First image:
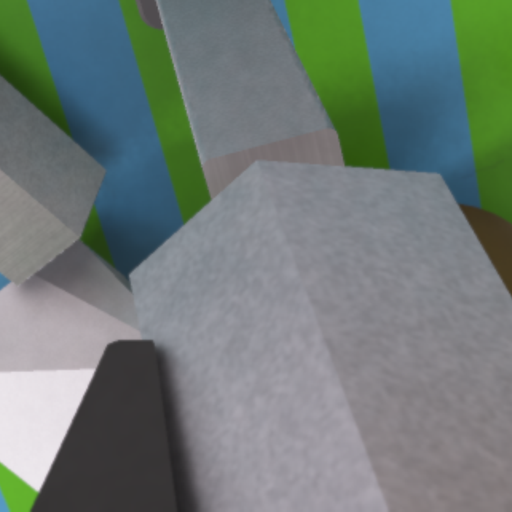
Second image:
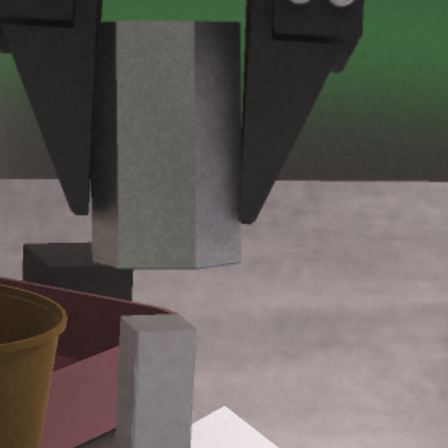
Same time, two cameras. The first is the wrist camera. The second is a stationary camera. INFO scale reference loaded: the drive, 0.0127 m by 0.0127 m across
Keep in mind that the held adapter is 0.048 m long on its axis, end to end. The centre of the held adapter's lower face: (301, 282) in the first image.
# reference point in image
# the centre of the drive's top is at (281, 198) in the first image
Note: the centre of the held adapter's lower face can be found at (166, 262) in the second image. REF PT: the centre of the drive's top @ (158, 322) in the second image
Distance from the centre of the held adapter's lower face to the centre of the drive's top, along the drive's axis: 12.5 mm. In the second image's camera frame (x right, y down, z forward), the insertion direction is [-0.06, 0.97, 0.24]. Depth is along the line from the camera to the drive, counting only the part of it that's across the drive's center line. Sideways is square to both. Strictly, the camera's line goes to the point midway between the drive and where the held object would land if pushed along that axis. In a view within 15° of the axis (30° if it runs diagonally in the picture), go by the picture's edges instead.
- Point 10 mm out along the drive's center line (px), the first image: (306, 264)
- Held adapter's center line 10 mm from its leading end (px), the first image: (337, 378)
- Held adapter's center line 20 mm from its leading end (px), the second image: (165, 162)
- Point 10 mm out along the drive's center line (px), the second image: (161, 274)
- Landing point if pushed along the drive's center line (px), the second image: (163, 323)
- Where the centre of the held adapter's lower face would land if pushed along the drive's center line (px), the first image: (270, 197)
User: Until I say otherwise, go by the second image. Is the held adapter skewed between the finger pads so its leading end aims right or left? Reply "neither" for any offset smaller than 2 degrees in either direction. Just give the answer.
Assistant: Right
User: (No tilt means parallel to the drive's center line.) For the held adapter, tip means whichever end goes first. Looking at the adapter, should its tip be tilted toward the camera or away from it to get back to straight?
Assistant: away
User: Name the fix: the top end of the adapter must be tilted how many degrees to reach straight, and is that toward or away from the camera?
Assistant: 7 degrees toward the camera
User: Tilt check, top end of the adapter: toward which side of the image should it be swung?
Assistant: Right
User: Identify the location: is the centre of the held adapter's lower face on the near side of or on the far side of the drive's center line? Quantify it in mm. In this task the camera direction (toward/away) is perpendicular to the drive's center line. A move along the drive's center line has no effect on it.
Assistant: 0.1 mm to the near side
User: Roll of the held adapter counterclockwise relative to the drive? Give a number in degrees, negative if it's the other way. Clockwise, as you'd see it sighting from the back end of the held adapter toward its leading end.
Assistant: 4
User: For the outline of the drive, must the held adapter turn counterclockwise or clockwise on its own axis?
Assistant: Clockwise
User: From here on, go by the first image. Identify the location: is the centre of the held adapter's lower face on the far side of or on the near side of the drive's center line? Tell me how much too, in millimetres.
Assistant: 0.4 mm to the near side
